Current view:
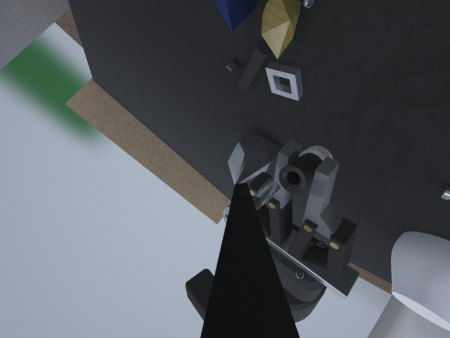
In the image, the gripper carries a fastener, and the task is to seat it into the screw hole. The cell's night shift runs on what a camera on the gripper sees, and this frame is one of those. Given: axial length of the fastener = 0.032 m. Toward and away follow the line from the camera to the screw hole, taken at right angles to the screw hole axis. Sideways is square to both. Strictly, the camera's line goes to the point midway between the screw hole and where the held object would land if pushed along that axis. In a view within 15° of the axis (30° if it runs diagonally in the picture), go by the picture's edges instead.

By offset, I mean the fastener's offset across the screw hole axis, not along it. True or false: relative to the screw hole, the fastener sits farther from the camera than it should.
True
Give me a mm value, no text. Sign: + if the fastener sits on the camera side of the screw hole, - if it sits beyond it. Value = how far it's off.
-10.0
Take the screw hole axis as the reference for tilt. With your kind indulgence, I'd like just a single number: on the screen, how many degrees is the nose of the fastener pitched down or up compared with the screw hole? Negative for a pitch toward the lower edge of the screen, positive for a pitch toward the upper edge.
+3°
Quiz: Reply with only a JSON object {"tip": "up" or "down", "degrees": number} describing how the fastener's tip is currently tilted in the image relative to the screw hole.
{"tip": "up", "degrees": 3}
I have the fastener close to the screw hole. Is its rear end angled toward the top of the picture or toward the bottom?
Bottom
